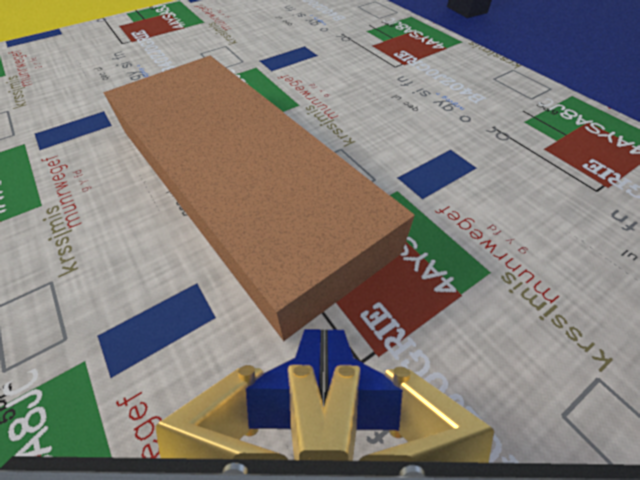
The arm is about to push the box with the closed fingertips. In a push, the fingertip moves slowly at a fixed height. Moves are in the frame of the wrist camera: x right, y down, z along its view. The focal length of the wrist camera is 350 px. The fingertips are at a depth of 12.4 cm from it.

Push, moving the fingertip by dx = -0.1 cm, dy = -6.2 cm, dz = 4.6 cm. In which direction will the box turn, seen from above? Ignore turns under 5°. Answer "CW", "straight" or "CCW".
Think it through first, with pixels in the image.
The push goes from [324, 346] to [320, 189].
In the image, it goes mostly up.
The center of mass is at [238, 164]. Projected to the push's height, it's at [234, 151].
The push's line passes right of the center of mass.
Pushing up, right of the center of mass, turns it counterclockwise.
Answer: CCW

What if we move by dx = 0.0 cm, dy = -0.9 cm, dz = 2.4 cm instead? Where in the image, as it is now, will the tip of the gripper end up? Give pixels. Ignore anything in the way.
[323, 308]

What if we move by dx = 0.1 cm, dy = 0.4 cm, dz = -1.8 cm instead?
[328, 376]

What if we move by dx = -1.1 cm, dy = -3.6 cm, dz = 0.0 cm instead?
[292, 243]

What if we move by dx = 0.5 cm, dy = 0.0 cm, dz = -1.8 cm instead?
[342, 364]
